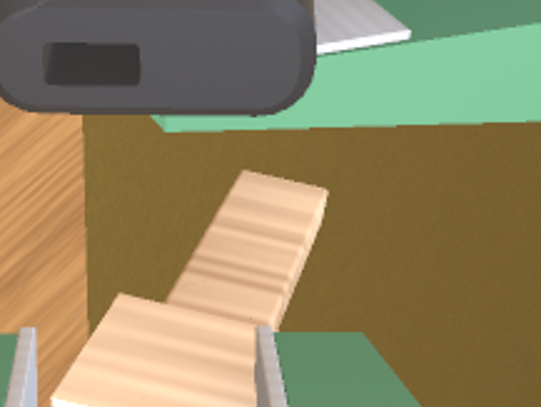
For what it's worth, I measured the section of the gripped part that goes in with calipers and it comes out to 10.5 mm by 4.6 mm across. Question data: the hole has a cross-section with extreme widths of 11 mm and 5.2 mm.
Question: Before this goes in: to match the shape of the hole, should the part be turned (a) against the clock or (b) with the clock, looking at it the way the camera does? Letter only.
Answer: a

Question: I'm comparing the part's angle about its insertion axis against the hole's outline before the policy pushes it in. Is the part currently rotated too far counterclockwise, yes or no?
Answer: No.

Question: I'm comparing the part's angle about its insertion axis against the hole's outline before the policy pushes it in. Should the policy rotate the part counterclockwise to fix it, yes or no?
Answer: Yes.

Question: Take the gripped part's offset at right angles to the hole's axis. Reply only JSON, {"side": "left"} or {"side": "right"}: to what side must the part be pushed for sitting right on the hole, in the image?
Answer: {"side": "left"}

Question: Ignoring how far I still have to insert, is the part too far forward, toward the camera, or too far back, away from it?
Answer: It's too far back.

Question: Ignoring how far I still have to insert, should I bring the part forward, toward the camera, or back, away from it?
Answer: I should bring it forward.

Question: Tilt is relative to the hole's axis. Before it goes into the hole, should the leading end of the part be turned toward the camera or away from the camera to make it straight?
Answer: toward

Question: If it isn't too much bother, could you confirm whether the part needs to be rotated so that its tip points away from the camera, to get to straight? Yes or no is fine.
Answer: No

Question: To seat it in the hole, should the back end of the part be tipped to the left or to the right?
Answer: right

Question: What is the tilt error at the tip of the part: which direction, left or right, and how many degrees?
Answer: Right, 10°
